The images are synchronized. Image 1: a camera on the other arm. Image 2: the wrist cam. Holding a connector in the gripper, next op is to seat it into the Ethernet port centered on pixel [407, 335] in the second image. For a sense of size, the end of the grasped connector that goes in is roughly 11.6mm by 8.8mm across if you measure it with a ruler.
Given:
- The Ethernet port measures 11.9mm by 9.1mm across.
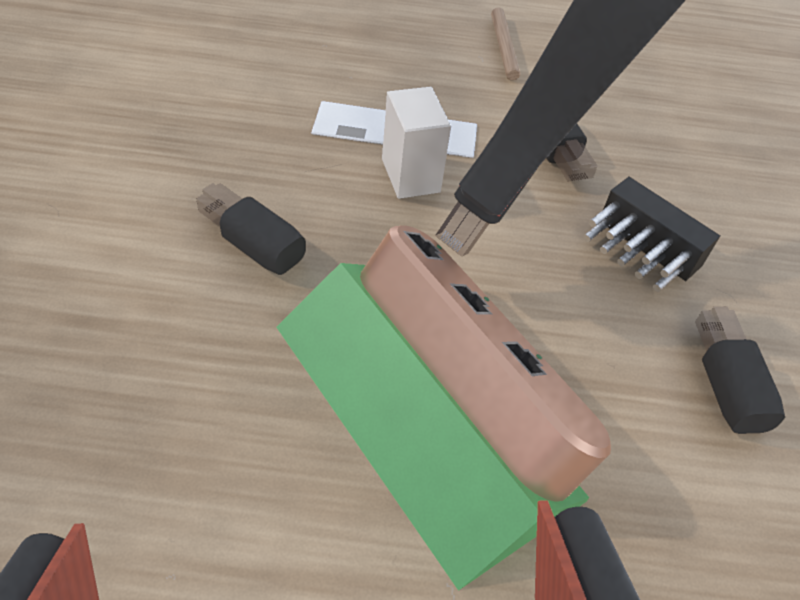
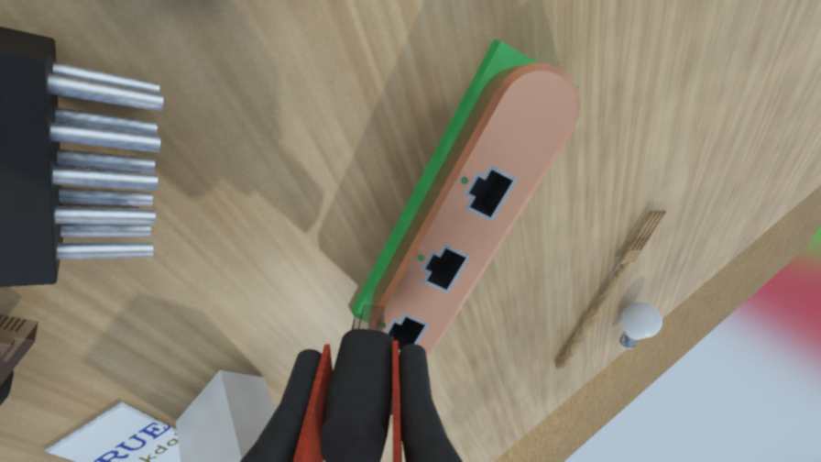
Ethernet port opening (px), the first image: (423,245)
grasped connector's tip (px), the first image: (451,245)
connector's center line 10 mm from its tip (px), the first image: (467,221)
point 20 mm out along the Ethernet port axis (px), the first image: (457,196)
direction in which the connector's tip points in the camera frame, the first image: [-0.52, 0.76, 0.40]
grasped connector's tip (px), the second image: (372,321)
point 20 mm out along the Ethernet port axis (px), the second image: (407,379)
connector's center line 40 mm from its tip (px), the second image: (354,432)
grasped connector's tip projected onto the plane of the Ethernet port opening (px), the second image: (373,317)
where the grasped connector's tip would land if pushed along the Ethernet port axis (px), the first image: (447,250)

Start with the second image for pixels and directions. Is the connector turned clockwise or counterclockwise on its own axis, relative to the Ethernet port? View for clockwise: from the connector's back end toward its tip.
counterclockwise

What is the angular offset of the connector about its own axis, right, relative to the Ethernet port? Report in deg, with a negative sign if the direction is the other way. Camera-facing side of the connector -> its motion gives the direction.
-20

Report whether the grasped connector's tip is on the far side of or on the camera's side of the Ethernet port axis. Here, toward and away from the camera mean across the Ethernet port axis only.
camera's side

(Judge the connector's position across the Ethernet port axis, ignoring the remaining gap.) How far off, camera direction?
6 mm too close to the camera.

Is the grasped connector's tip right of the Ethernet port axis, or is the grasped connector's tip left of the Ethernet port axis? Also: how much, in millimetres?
left, 11 mm

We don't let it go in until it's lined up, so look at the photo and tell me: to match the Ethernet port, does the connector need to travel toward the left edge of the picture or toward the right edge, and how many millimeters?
Toward the right edge, 11 mm

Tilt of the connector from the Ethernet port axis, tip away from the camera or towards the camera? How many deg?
towards, 1°

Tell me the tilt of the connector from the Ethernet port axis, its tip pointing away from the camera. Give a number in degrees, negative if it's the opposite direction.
-1

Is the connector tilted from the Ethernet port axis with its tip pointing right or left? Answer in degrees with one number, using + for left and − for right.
-2

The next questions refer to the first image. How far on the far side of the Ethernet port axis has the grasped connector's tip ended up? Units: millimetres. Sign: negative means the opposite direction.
10
